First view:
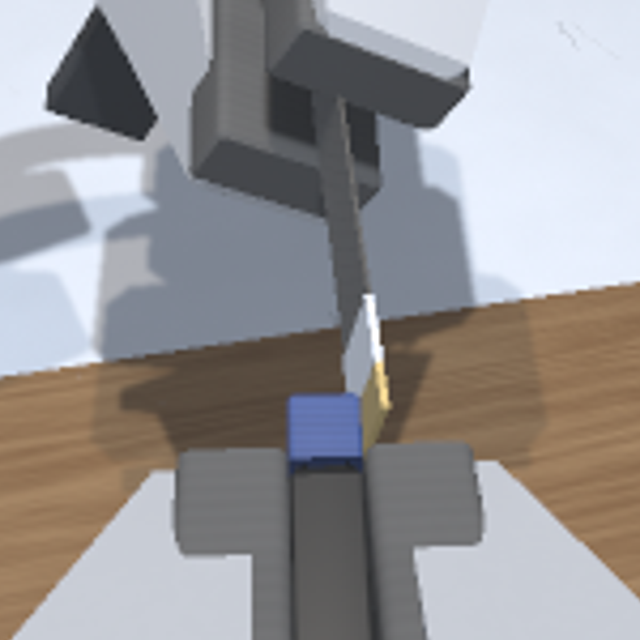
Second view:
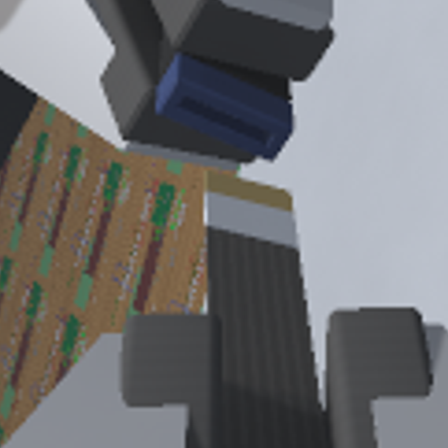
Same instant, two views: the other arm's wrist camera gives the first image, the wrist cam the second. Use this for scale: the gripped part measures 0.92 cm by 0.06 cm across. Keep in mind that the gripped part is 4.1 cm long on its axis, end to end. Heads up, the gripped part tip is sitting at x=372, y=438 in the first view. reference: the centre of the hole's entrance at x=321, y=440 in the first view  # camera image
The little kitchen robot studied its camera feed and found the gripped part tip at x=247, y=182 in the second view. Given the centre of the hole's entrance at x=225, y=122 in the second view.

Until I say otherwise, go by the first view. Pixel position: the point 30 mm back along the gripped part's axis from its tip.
x=332, y=140
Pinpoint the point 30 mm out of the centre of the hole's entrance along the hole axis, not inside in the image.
x=310, y=127
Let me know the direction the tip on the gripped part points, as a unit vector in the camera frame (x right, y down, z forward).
[0.14, 0.76, -0.63]
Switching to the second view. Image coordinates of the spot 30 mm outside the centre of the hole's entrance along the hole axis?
x=226, y=324
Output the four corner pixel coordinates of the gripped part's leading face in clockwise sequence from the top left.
x=205, y=169, x=290, y=191, x=288, y=196, x=203, y=174
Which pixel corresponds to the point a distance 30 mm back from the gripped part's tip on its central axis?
x=265, y=382
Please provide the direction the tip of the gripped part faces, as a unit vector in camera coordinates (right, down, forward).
[-0.13, -0.45, 0.88]
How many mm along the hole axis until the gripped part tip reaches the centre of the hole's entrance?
2.5 mm
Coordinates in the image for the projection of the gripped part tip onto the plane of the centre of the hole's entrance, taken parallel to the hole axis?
x=246, y=168
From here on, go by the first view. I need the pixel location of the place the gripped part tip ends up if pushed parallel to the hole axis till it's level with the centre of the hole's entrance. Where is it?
x=374, y=468
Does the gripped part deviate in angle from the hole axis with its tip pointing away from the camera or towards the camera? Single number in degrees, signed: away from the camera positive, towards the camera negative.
0
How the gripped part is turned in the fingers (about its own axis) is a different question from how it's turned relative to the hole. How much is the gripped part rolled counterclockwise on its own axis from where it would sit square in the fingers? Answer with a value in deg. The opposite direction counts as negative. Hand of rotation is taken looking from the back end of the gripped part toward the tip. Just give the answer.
-19
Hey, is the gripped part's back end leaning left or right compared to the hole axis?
left
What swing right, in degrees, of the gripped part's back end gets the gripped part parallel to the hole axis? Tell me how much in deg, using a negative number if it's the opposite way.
4
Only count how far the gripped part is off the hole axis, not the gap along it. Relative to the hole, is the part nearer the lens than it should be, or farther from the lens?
Farther
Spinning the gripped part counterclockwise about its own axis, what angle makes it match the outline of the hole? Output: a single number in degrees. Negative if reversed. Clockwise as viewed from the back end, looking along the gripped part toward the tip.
-9
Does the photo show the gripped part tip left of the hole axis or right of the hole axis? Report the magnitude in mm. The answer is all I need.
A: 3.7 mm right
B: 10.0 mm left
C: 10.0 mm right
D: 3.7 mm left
A
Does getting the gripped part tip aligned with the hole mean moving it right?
no
